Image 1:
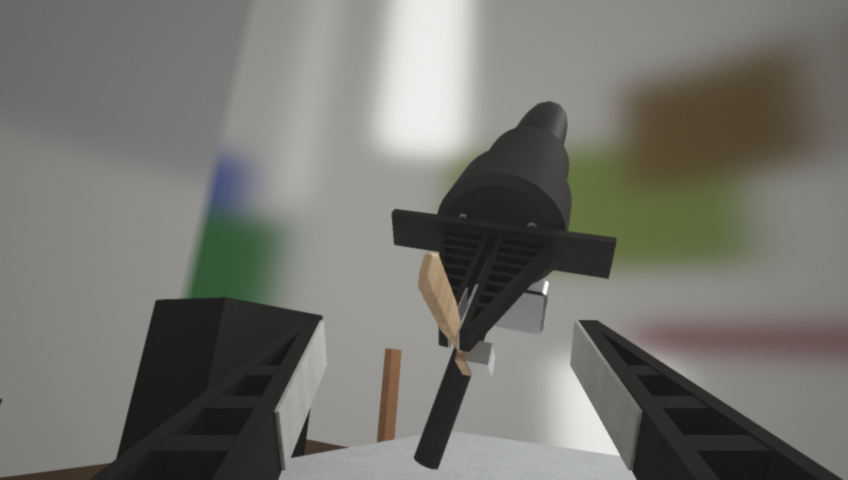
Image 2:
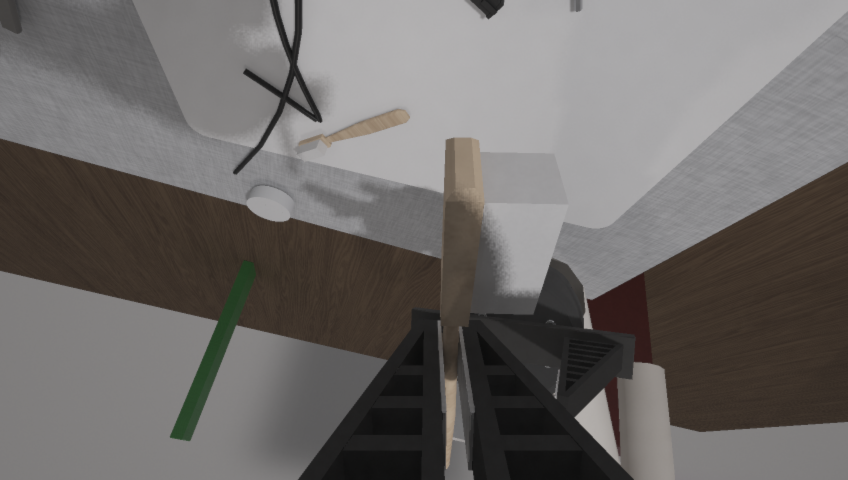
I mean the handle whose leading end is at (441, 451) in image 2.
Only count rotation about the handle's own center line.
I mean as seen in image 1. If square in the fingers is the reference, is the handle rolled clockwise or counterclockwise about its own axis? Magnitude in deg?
counterclockwise, 2 degrees
